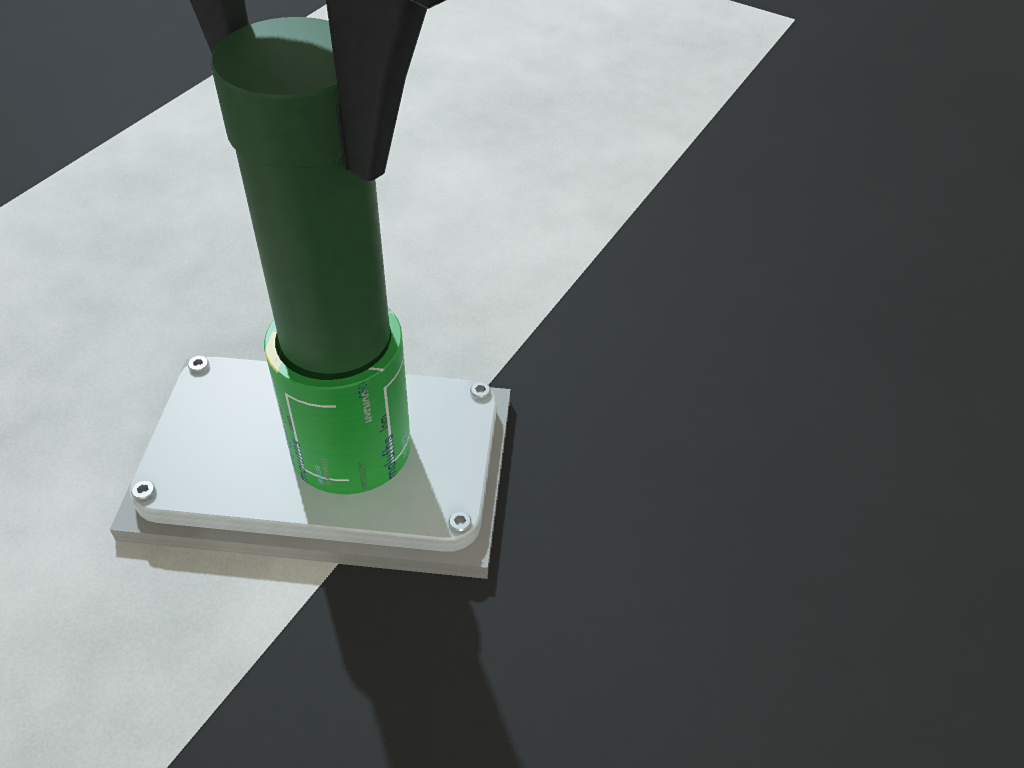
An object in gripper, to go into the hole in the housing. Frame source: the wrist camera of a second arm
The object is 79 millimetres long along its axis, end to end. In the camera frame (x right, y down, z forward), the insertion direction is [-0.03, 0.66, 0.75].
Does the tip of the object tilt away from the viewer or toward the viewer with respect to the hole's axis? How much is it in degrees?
0 deg
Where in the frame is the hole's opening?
(333, 336)
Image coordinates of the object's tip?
(334, 332)
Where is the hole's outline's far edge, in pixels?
(327, 298)
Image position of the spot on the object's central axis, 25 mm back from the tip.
(323, 259)
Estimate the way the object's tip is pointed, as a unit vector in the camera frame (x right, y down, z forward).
[-0.03, 0.66, 0.75]
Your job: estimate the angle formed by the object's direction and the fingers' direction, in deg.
0
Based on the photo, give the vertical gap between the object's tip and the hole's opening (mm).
1
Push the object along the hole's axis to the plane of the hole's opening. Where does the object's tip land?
(335, 335)
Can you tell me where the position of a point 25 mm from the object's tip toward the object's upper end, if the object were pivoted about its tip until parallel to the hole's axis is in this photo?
(323, 259)
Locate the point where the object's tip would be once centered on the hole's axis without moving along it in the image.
(332, 333)
